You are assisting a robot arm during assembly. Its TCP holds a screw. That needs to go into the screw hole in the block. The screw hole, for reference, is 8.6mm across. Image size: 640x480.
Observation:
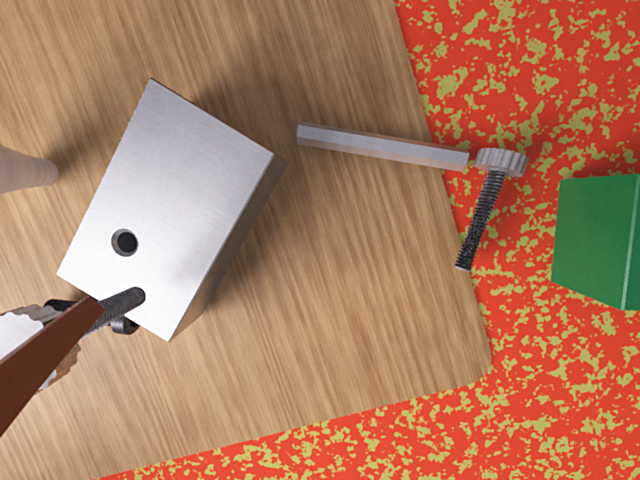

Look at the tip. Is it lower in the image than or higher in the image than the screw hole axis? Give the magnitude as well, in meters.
Lower, 0.021 m
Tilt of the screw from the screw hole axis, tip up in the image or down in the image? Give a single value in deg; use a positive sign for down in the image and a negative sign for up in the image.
1
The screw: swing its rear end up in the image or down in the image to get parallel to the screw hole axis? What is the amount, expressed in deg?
Down, 1°
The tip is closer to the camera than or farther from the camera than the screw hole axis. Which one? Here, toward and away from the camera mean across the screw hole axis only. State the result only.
Closer
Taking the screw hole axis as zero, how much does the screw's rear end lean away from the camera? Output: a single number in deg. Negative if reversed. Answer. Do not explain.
-7
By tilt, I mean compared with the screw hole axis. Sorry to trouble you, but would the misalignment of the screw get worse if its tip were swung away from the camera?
Yes
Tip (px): (136,296)
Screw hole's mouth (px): (124,242)
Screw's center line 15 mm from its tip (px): (112,307)
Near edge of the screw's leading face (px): (146,292)
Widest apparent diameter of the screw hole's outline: 22 px
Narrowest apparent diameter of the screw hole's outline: 20 px
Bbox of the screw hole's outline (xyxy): [114, 232, 135, 253]
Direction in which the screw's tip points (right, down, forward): [-0.04, -0.08, 1.00]
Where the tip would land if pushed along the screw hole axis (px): (151,288)
